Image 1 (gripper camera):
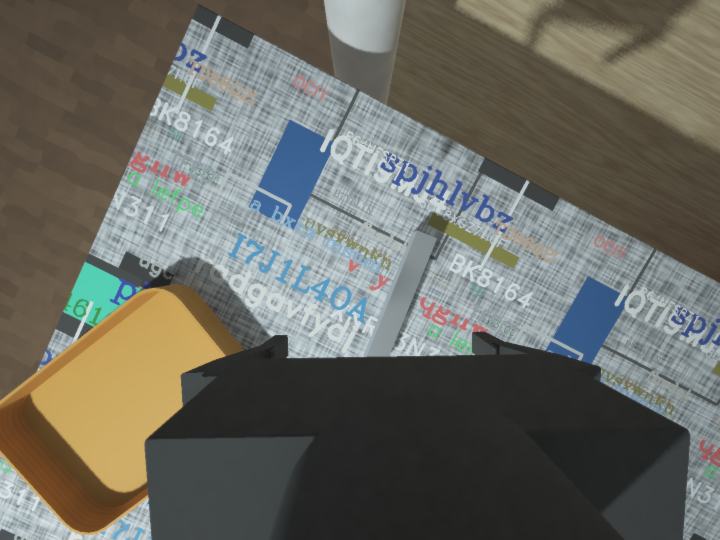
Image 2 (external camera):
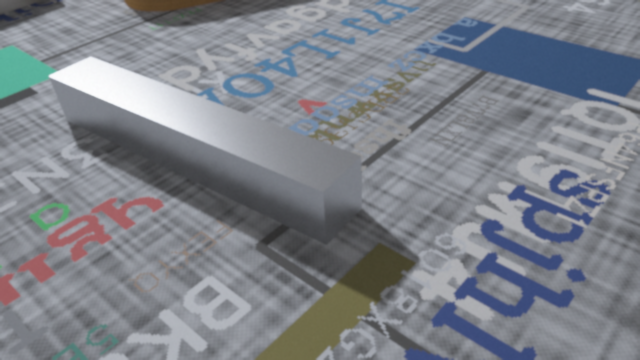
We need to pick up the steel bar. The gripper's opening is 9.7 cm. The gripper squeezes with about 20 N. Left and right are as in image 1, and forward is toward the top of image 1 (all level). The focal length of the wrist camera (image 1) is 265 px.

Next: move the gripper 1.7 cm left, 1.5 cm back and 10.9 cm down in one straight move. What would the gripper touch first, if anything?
Nothing

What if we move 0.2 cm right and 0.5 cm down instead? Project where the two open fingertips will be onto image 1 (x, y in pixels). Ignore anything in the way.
[294, 342] and [471, 339]

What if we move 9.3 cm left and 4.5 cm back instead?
[116, 426] and [296, 423]

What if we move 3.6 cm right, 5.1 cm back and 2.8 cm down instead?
[356, 407] and [506, 404]

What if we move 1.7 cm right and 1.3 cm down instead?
[323, 337] and [491, 334]

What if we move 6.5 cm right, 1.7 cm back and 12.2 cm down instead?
[387, 318] and [485, 316]

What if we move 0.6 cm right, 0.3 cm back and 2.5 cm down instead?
[308, 336] and [463, 333]

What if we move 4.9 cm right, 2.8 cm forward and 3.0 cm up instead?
[387, 302] and [624, 298]

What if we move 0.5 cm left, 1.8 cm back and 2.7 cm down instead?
[292, 357] and [445, 354]
